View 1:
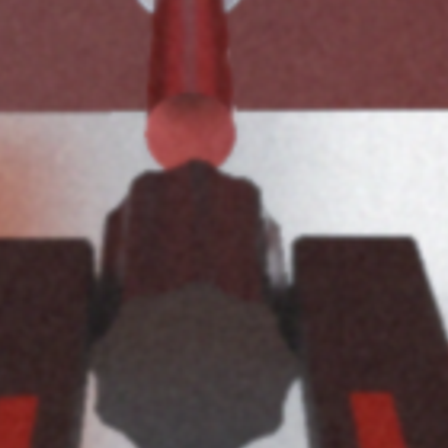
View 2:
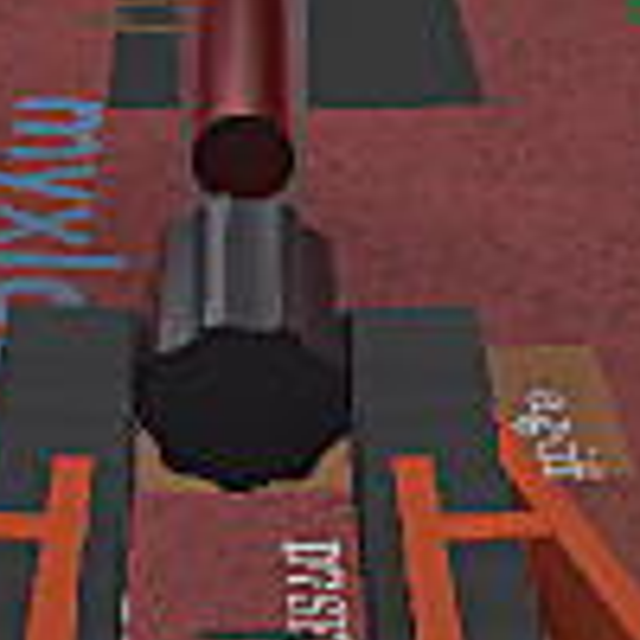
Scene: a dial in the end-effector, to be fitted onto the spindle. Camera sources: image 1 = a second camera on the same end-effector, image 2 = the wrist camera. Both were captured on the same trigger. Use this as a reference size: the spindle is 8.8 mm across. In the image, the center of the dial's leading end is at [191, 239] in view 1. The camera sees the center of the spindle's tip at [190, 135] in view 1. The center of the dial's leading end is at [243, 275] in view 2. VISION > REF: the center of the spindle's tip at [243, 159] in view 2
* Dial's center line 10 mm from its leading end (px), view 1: [192, 303]
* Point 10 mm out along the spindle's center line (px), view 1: [191, 181]
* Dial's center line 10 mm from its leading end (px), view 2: [243, 340]
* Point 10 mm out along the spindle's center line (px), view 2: [243, 213]
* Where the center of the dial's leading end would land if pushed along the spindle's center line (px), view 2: [243, 159]
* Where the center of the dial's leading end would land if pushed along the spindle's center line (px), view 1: [190, 135]
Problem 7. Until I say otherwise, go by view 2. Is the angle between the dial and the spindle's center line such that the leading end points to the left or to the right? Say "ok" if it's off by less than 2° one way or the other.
ok
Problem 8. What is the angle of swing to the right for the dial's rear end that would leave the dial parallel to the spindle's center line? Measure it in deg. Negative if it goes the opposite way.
0
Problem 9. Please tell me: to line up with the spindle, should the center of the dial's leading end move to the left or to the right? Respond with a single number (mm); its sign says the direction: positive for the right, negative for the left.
0.0
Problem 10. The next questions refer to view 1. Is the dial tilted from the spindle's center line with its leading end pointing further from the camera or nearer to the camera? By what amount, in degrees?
0°
